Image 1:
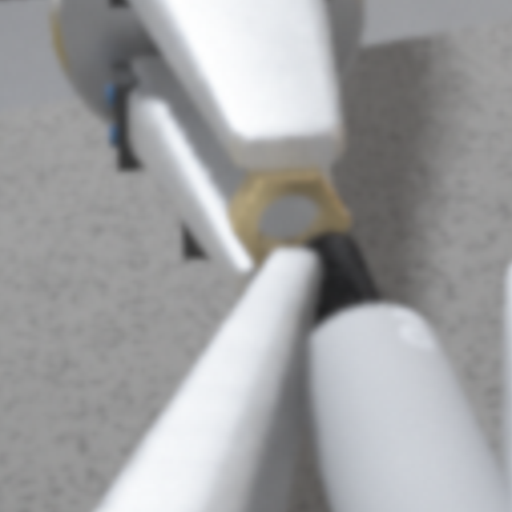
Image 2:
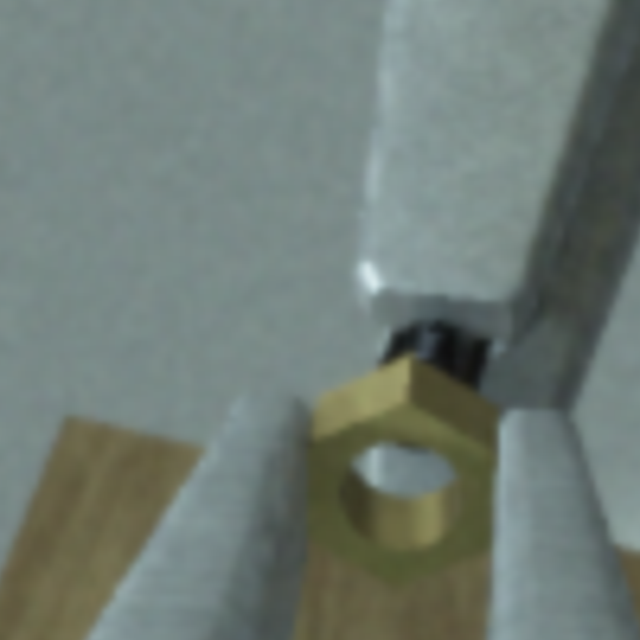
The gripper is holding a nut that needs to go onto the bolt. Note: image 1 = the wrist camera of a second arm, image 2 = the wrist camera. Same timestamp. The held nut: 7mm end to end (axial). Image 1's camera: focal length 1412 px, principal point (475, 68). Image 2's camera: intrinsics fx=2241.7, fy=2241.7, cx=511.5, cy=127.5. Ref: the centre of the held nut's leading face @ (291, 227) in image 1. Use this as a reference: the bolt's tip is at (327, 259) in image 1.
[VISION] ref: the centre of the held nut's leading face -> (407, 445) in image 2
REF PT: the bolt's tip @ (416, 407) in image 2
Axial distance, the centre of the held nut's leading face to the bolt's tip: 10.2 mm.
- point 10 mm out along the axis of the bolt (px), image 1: (311, 219)
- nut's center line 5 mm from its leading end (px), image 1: (286, 213)
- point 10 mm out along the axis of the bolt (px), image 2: (392, 472)
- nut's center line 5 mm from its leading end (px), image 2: (402, 482)
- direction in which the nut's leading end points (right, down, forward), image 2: [0.02, -0.38, 0.92]
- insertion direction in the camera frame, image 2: [0.14, -0.35, 0.93]
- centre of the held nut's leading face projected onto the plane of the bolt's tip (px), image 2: (431, 380)
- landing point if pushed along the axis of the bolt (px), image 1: (306, 268)
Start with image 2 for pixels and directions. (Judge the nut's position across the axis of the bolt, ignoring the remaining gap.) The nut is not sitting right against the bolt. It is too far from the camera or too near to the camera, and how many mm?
Too near to the camera, by 3 mm.
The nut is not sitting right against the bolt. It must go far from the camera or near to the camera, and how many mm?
Far from the camera, by 3 mm.
